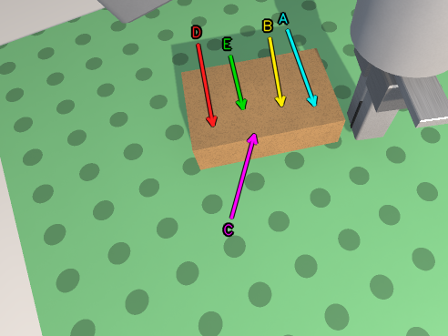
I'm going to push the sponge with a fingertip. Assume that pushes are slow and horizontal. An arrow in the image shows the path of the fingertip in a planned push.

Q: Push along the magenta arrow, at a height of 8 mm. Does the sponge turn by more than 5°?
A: No
